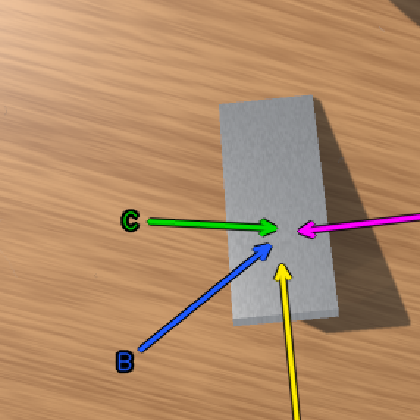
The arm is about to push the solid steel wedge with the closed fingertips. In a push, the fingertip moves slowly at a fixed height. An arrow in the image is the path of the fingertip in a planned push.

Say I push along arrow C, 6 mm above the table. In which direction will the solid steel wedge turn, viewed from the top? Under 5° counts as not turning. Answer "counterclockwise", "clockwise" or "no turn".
no turn
